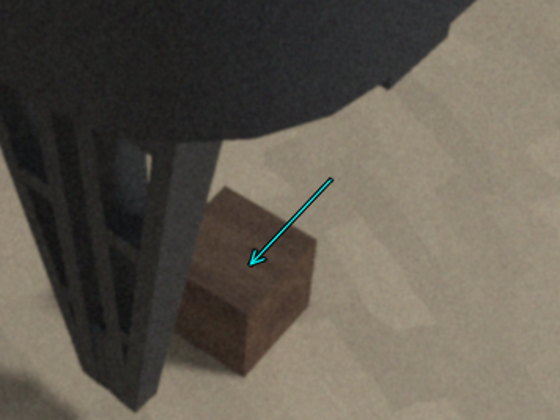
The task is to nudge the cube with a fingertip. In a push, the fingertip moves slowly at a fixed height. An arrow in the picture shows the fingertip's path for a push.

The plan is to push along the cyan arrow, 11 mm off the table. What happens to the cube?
It slides along with almost no turn.
